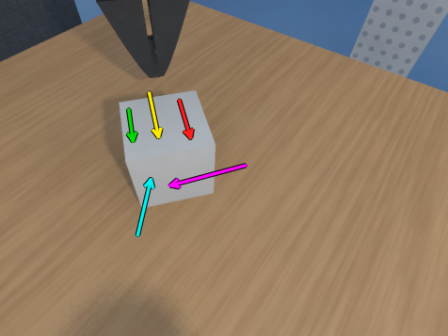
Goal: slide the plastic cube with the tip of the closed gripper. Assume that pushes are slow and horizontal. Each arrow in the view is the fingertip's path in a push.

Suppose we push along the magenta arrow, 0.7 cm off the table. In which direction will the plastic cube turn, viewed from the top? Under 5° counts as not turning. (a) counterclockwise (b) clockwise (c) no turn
b
